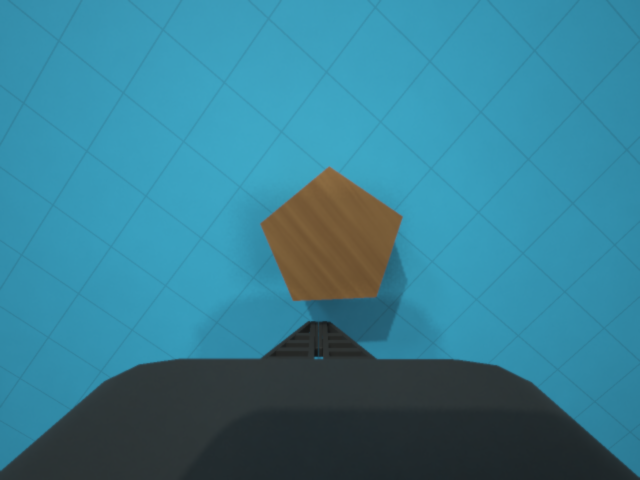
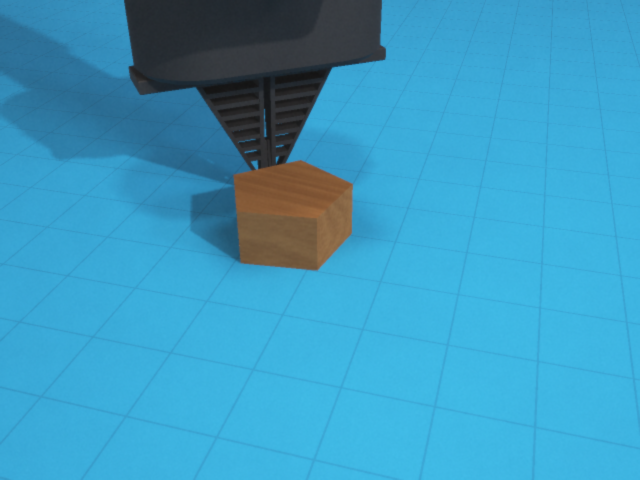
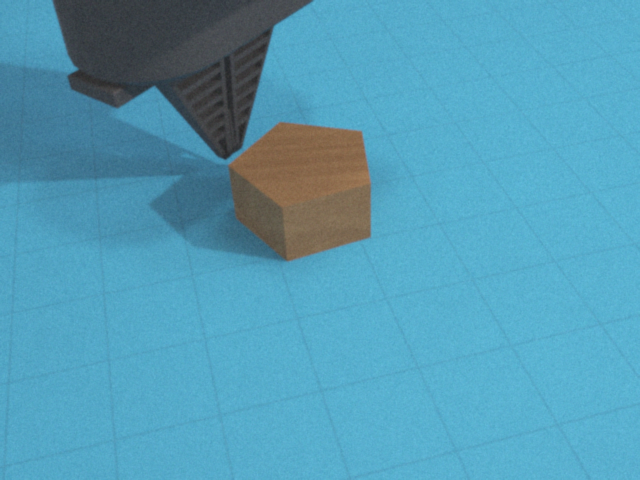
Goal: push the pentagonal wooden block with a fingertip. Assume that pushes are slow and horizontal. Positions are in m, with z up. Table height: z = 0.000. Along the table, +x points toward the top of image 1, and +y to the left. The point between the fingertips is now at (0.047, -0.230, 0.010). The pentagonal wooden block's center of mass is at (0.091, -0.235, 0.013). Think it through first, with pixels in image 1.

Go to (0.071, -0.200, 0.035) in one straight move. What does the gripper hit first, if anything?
Path of the gripper's tip: (318, 325) to (236, 302)
Height above the table: 0.010 m to 0.035 m
Nothing is in the way.
Answer: Nothing
